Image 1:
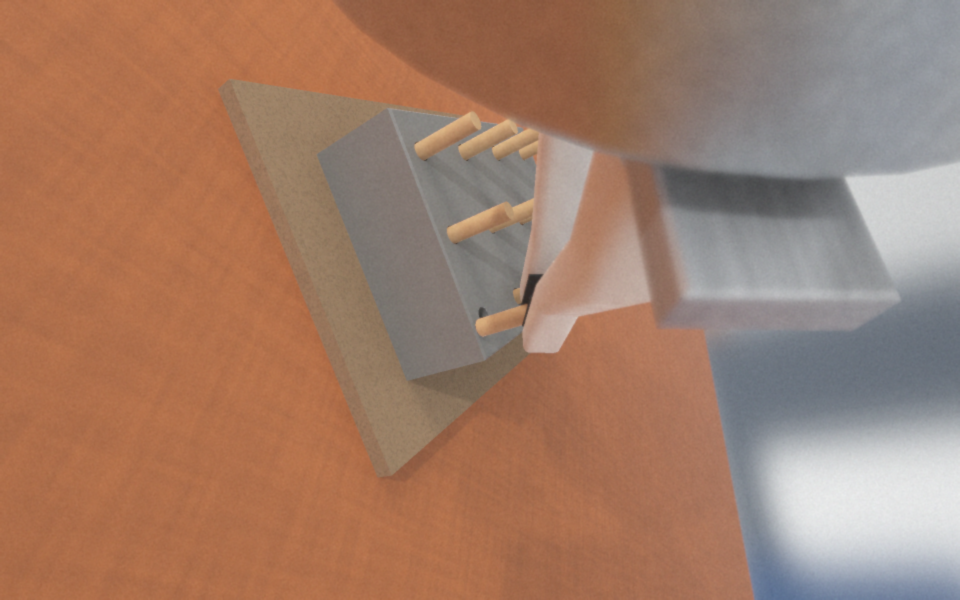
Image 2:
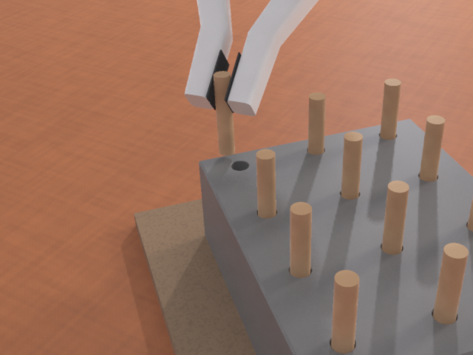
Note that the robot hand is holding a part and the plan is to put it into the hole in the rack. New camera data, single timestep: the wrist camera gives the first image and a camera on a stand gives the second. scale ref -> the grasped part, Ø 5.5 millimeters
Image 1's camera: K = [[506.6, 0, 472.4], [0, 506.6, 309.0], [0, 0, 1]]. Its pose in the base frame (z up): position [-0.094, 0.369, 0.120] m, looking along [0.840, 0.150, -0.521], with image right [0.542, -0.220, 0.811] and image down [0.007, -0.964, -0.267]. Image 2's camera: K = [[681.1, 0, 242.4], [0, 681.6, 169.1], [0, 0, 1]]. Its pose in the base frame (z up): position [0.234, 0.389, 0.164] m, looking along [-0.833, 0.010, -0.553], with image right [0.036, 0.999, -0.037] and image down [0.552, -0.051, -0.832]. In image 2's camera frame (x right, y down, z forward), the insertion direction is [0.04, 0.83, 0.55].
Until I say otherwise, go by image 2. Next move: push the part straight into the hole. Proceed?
No. Swing the part's back end 4° toward the camera, pivoting on its leading end. Shift the part 4.1 mm right and 6.2 mm toward the camera. Then guide it straight in.
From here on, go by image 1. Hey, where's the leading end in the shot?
[481, 327]
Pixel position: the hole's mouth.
[484, 316]
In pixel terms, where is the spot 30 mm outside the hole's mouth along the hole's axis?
[570, 288]
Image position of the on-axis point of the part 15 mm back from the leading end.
[522, 315]
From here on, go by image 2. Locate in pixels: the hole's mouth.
[239, 165]
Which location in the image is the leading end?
[227, 151]
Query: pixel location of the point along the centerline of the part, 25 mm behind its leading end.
[222, 83]
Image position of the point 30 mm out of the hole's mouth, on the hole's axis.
[236, 84]
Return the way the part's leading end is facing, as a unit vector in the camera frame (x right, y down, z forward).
[0.05, 0.86, 0.50]
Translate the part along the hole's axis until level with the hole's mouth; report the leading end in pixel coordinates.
[227, 156]
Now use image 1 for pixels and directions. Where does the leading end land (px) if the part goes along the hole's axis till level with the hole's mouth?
[476, 329]
